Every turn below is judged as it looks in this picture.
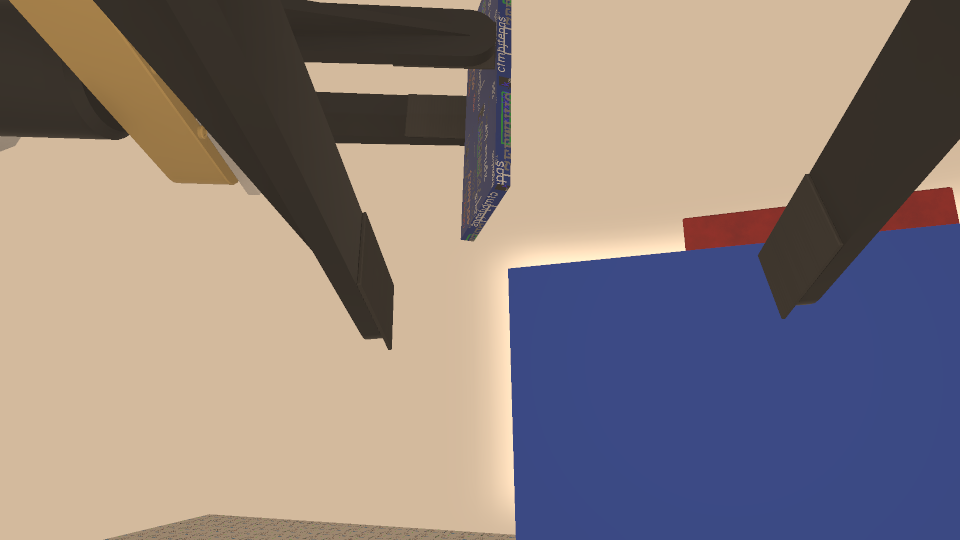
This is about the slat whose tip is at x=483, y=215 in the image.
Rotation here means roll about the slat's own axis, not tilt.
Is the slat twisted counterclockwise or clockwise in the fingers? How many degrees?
15.2 degrees clockwise

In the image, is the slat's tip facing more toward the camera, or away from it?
Toward
